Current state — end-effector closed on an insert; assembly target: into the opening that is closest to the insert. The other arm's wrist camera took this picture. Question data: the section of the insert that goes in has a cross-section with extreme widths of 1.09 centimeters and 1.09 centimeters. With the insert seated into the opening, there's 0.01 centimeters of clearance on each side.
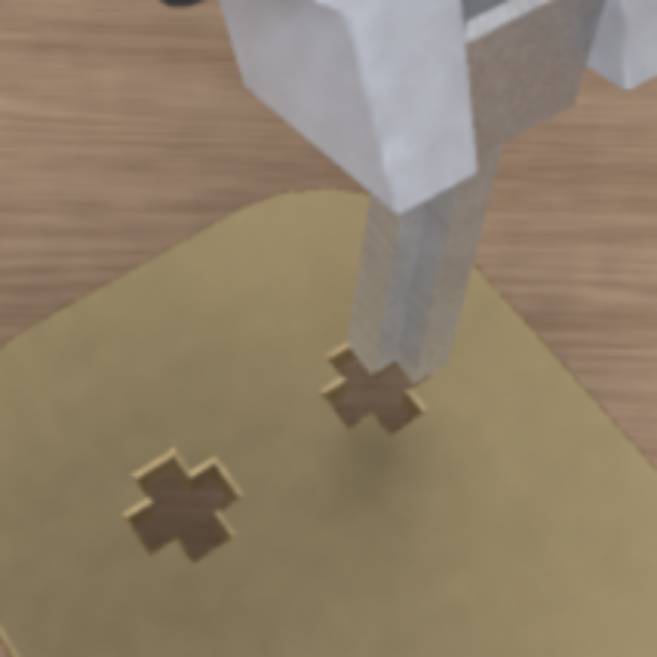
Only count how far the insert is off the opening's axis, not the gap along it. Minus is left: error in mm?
2 mm

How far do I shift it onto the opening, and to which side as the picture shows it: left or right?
2 mm to the left

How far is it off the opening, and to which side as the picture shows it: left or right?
2 mm to the right

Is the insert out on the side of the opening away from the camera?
No

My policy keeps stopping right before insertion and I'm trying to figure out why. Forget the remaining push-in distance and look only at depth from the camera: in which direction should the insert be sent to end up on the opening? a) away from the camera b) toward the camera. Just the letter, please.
a

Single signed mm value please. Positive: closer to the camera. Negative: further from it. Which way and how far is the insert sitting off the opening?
1
